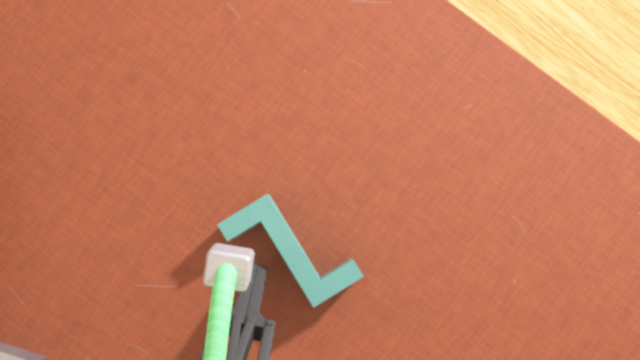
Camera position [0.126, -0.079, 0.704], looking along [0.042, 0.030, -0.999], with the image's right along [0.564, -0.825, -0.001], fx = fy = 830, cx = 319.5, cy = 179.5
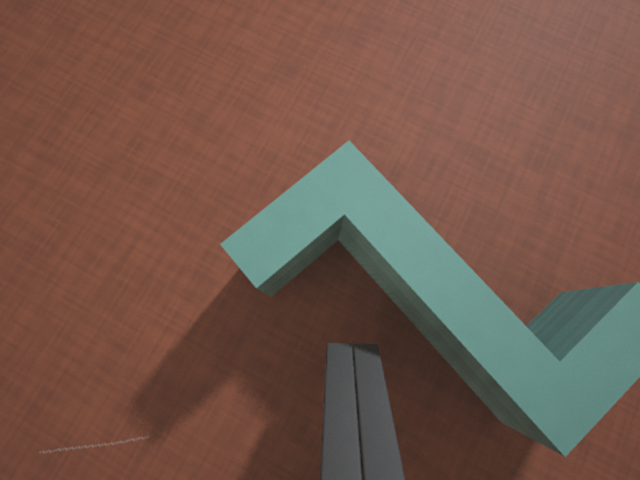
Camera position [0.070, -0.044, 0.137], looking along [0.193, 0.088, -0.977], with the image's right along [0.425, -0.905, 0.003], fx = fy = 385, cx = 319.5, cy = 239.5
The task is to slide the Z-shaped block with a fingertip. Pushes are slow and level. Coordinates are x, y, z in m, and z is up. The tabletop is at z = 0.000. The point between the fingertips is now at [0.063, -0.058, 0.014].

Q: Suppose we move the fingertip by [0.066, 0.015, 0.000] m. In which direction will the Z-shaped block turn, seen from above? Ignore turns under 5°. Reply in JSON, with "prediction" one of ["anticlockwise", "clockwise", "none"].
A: {"prediction": "clockwise"}
